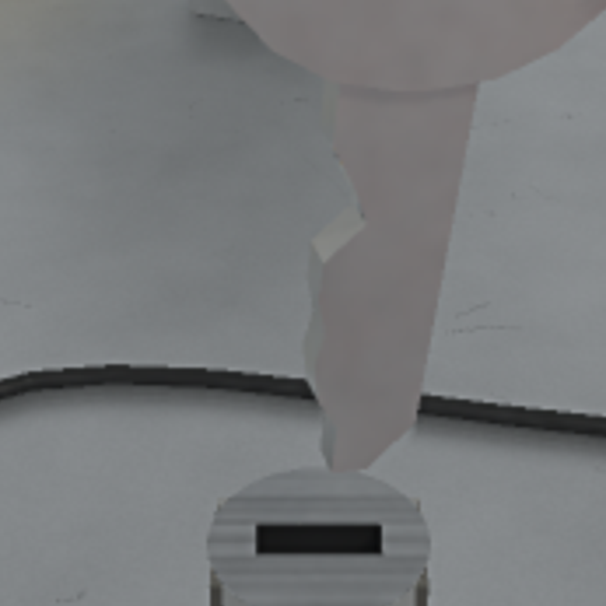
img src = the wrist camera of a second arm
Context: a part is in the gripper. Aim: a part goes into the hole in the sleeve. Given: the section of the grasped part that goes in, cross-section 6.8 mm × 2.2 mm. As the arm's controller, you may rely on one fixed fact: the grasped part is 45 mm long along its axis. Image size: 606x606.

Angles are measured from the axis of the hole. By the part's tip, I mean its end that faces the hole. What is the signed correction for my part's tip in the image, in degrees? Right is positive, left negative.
6.5°
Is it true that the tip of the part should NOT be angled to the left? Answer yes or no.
yes
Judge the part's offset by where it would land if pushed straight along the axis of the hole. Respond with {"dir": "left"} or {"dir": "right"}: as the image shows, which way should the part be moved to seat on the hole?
{"dir": "left"}
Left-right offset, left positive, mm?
-1.3 mm
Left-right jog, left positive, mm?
1.3 mm
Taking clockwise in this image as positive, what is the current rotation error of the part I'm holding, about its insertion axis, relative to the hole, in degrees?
-16.1°
